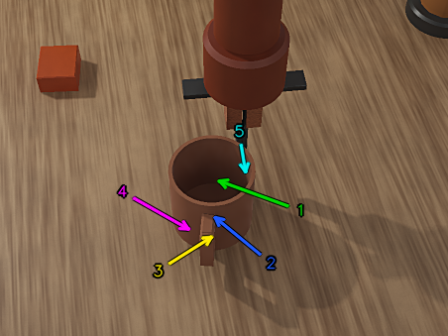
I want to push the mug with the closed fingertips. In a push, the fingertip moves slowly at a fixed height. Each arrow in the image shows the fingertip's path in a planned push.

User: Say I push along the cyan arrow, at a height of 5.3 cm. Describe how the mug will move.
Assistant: It slides, and turns clockwise by about 15° (seen from above).
